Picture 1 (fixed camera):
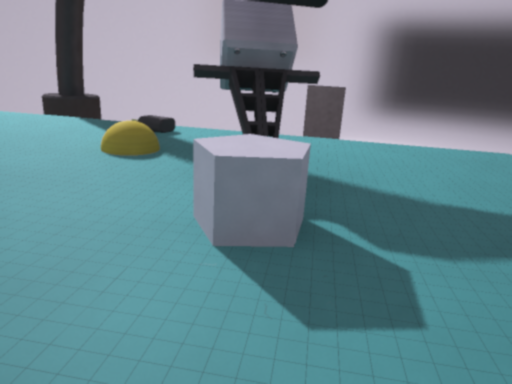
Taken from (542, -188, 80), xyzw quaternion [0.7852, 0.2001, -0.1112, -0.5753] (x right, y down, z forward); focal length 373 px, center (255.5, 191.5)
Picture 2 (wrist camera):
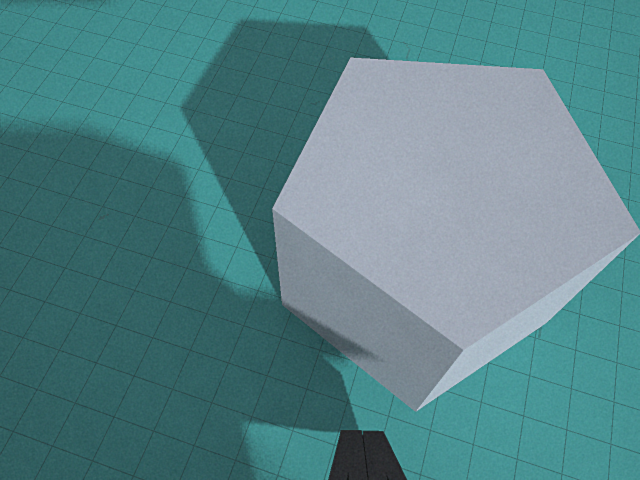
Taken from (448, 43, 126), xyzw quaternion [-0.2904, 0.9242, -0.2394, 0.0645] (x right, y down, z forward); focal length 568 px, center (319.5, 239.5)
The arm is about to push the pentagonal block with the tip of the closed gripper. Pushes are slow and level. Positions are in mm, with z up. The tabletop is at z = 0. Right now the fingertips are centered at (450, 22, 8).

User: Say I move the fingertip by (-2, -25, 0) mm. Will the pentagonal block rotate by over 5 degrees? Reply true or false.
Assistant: true
